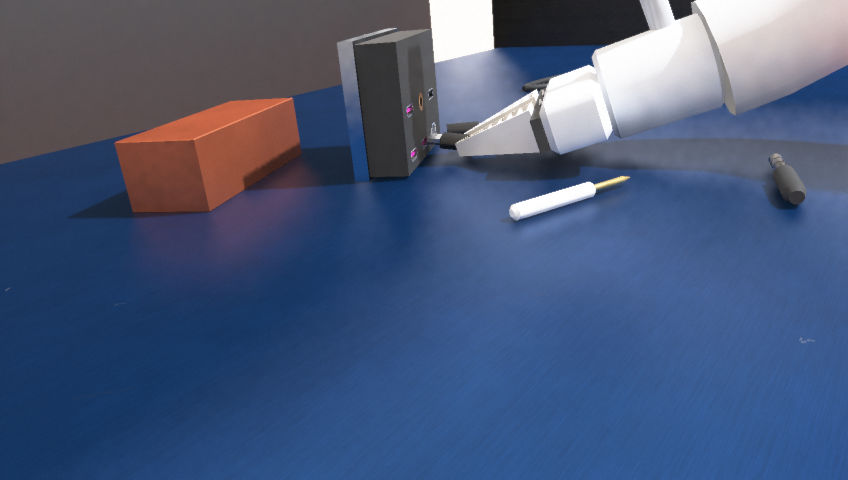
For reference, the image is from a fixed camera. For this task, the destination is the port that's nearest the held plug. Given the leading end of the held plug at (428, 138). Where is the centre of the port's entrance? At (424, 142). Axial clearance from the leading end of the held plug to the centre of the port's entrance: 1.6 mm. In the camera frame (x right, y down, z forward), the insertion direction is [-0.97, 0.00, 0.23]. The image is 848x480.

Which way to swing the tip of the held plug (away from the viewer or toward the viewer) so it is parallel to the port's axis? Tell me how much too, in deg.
3 deg away
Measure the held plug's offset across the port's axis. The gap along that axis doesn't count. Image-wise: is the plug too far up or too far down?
Too far up
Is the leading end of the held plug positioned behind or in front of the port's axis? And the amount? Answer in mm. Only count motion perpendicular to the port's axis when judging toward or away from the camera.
Unclear from this view: somewhere between 4.0 mm in front and 8.0 mm behind. I'd look again from closer, or from another side.
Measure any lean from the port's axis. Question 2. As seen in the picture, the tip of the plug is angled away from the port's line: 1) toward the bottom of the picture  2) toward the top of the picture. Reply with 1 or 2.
2
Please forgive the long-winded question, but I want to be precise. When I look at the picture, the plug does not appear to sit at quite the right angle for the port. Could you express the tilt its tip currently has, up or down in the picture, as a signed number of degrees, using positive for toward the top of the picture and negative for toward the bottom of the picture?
+8°
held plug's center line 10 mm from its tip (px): (443, 140)
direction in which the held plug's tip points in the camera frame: [-0.98, -0.12, 0.17]
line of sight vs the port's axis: 77 deg
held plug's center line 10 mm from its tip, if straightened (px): (443, 138)
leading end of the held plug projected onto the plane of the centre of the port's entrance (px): (426, 138)
